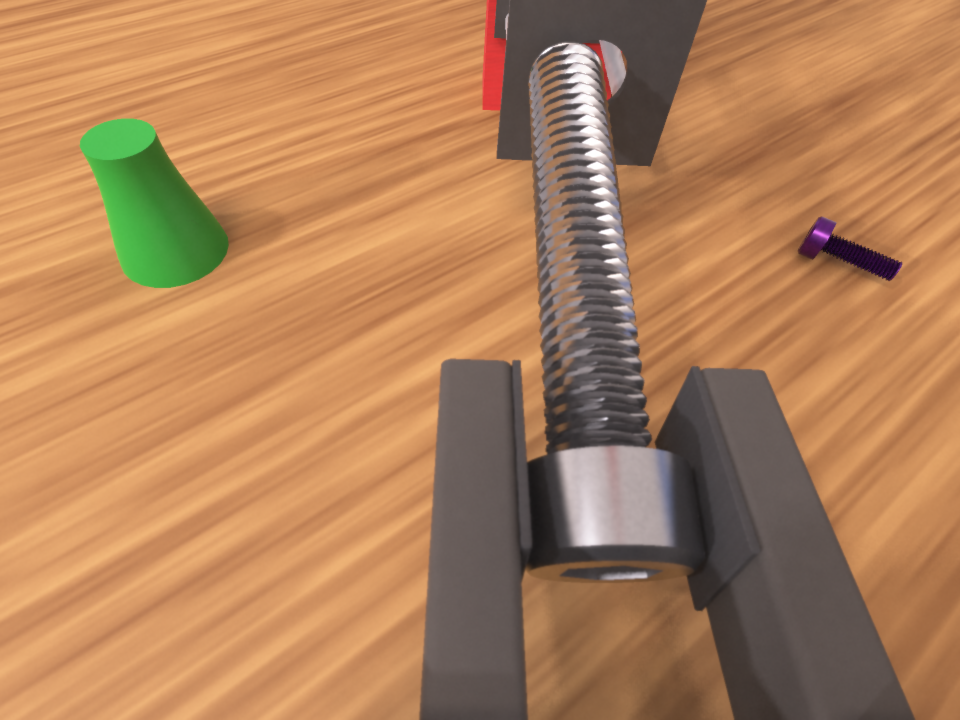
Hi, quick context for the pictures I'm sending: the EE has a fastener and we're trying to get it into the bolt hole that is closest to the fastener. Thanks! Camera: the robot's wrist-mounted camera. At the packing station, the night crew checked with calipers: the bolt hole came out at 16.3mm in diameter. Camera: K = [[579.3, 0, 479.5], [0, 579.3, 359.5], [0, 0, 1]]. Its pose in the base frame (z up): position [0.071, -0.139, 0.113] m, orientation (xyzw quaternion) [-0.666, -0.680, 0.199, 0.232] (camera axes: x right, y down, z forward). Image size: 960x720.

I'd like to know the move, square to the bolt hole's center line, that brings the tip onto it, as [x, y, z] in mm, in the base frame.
[0.0, 6.0, -1.9]
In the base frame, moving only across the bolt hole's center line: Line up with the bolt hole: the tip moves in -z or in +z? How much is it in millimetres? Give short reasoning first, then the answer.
Move right ≈ 5.0 mm, along [0.00, 0.94, 0.35]
Move away from the camera ≈ 3.9 mm, along [0.00, 0.35, -0.94]
z: 5.0 × 0.35 + 3.9 × -0.94 = -1.9 mm
Final answer: -z, 1.9 mm
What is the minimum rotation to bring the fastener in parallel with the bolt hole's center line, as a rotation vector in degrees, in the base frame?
[0, -8, 0]
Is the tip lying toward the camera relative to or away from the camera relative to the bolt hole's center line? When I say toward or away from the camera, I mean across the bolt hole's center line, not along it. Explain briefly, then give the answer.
Tip at [565, 73], bolt hole at [590, 78]
Gap along the axis ≈ 2.4 mm
Pushed straight in, it lands at [564, 68]
Its miss has a component of 16.9 px toward the camera
Scale that way ≈ 4.38 px/mm
Offset = 16.9 / 4.38 = 3.9 mm
Final answer: toward
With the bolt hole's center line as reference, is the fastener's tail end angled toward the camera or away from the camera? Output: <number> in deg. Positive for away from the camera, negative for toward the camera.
8
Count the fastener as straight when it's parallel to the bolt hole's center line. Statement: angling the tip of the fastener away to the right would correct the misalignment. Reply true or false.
false
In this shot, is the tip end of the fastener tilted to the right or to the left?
It's tilted to the right.
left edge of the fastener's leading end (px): [532, 82]
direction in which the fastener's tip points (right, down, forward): [0.01, -0.89, 0.46]
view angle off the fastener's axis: 37 degrees
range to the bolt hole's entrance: 14.4 cm
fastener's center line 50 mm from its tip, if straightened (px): [589, 234]
